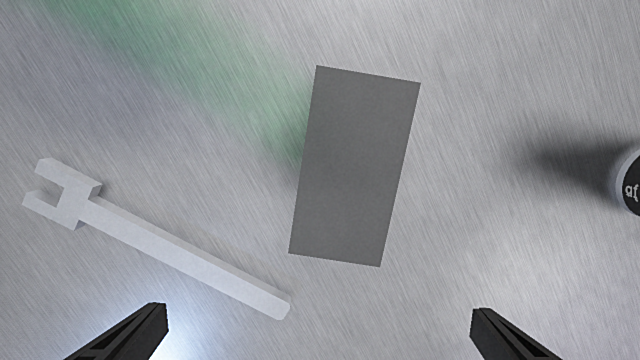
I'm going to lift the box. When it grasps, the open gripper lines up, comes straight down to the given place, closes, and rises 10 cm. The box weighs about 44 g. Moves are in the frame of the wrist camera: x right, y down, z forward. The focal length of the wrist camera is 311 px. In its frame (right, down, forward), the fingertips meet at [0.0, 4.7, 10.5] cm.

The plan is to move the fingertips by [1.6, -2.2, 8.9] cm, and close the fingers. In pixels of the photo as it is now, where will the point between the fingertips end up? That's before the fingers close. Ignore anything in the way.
[344, 220]

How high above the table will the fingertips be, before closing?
2.8 cm

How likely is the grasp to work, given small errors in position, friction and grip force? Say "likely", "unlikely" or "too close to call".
unlikely

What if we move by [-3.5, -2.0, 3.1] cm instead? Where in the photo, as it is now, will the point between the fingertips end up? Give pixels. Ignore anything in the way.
[240, 242]

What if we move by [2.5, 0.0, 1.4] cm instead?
[383, 302]

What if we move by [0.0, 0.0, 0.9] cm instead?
[319, 308]

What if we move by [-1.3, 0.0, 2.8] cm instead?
[288, 290]
